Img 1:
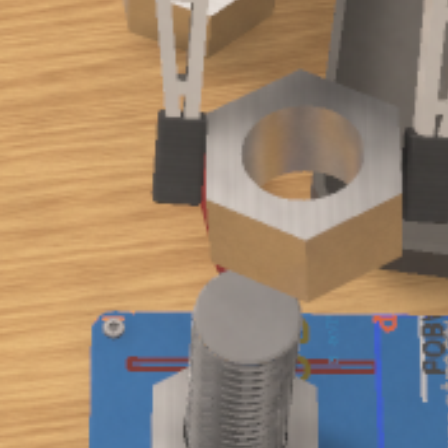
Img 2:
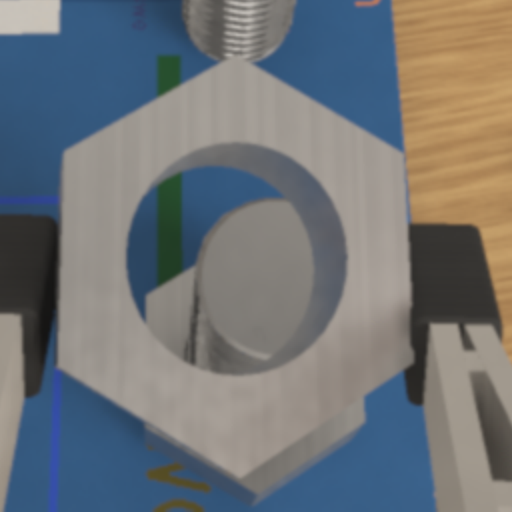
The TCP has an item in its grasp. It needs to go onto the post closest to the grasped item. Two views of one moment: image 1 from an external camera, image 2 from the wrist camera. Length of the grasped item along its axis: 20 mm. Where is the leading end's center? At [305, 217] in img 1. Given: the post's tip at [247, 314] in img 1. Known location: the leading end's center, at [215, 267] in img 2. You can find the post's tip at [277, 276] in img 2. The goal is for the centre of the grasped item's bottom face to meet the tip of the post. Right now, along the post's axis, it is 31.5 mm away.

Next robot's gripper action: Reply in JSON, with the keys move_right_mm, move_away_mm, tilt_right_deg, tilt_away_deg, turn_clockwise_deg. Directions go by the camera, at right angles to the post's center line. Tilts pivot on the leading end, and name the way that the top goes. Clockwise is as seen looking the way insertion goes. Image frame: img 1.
{"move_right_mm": -9.4, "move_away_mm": -7.6, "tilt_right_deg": 6, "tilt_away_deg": -10, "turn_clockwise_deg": 0}
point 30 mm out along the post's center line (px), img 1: [254, 247]
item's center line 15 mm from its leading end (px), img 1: [303, 170]
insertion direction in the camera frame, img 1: [-0.03, 0.45, 0.89]
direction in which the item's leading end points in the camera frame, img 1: [0.06, 0.60, 0.79]
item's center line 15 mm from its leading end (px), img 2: [231, 259]
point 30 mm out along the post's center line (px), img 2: [294, 217]
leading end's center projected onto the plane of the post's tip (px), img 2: [207, 323]
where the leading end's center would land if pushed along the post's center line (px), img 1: [295, 287]
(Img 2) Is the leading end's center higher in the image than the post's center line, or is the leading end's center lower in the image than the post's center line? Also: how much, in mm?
6.7 mm lower
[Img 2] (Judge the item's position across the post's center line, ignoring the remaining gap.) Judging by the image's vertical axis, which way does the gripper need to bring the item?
Up
